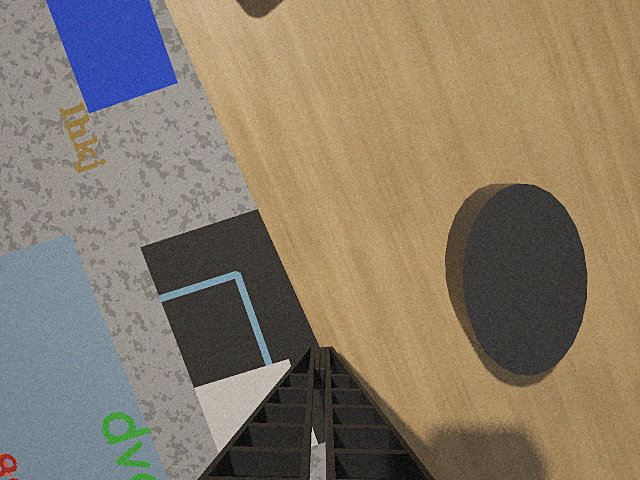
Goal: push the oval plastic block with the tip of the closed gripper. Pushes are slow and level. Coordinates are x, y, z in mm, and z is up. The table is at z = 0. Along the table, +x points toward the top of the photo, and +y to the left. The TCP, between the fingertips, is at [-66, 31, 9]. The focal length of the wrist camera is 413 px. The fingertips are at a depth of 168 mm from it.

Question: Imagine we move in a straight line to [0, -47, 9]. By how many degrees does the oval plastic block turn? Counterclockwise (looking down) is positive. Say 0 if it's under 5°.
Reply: -39

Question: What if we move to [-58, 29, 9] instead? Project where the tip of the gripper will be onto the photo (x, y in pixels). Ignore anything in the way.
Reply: [324, 337]
